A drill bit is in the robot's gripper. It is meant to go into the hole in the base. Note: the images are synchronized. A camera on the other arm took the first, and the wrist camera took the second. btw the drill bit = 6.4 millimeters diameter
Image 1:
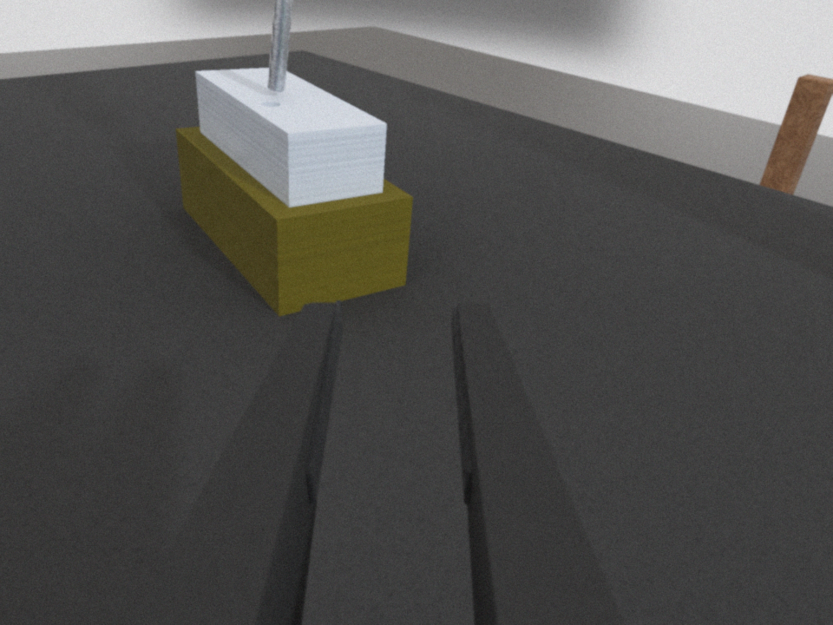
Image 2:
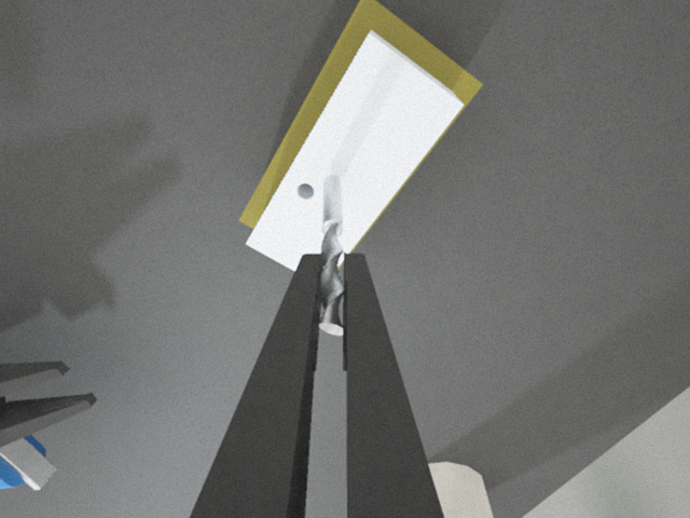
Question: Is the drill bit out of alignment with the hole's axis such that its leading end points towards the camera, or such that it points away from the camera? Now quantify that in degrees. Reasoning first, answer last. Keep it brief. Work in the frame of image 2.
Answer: Leading end at [332, 182]
50 mm back along its center line: [332, 265]
If it were straight, that would be at [312, 254]
The difference has a component of 4.7 px away from the camera
At about 3.25 px/mm, that's 4.7 / 3.25 = 1.4 mm
Its tail end leans asin(1.4 / 50) = 2° that way, so its leading end points towards the camera
Final answer: Towards, 2 degrees
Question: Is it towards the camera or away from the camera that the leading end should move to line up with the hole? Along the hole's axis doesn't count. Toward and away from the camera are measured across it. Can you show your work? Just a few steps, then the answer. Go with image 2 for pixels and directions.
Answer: Image 2: leading end at [332, 182], hole at [305, 191]
Image 1: leading end at [275, 90], hole at [271, 104]
Let g be the gap along the axis, d the offset away from image 2's camera, and s the offset to the right in image 2
s ≈ 8.2 mm
In image 2 it looks -6.8 mm out along the axis: 0.42 g + 0.91 d - 0.06 s = -6.8
In image 1 it looks 5.1 mm out along the axis: 0.97 g - 0.2 d + 0.15 s = 5.1
Solving: g = 2.3 mm, d = -8.0 mm
Final answer: Away
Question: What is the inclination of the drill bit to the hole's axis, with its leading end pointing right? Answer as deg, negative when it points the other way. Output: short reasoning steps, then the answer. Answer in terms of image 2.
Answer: Leading end at [332, 182]
50 mm back along its center line: [332, 265]
If it were straight, that would be at [312, 254]
The difference has a component of 22.6 px right
At about 3.87 px/mm, that's 22.6 / 3.87 = 5.8 mm
Its tail end leans asin(5.8 / 50) = 7° that way, so its leading end points left
Final answer: -7
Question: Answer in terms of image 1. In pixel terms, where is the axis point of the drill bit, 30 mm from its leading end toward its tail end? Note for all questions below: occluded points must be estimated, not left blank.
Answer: [283, 3]
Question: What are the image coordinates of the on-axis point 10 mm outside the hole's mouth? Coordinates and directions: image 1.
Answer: [270, 75]
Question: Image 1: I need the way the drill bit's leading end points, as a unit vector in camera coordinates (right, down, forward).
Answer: [-0.18, 0.87, 0.45]
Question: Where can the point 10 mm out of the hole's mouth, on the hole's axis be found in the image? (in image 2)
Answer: [301, 202]
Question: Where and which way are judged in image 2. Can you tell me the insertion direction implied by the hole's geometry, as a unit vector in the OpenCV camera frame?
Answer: [0.07, -0.53, 0.84]
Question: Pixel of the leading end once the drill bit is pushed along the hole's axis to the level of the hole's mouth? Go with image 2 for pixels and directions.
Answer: [332, 179]
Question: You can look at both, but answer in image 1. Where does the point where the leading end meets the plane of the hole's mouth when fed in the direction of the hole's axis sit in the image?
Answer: [276, 96]
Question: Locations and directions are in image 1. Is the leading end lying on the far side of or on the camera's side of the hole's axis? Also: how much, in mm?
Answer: Far side, 11.3 mm
